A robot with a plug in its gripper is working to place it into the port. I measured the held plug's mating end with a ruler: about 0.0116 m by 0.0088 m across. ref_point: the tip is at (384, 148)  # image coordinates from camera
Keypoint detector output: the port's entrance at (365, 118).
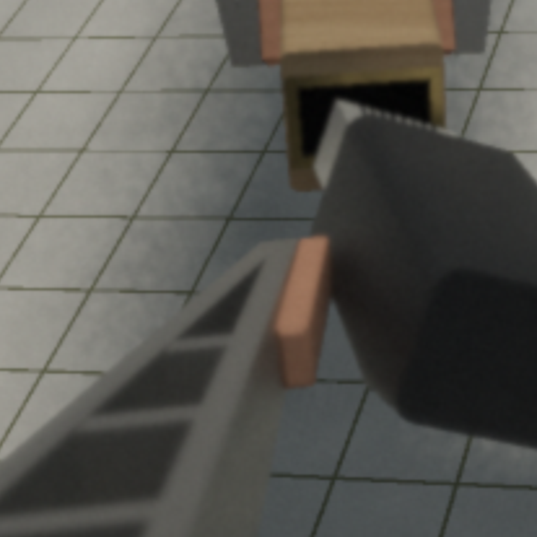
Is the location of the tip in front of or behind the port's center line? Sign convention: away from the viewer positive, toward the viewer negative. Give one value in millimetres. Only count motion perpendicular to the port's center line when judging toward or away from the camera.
2

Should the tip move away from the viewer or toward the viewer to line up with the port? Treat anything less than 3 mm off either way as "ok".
ok

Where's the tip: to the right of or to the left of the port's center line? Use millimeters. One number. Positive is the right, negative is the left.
1

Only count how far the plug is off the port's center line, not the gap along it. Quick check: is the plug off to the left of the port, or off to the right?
It's off to the right.

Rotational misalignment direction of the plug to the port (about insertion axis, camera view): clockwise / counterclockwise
clockwise

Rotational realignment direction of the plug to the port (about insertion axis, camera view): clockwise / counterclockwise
counterclockwise

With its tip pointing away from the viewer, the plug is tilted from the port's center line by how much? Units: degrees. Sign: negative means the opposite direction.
7.8

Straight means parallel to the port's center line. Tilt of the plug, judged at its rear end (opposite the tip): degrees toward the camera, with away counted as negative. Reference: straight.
7.8°

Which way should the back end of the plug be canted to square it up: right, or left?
It should be canted left.

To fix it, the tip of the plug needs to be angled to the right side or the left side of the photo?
It needs to be angled to the right side.
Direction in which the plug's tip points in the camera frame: [-0.29, -0.24, 0.93]
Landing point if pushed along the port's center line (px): (383, 135)
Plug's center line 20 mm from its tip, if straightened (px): (397, 256)
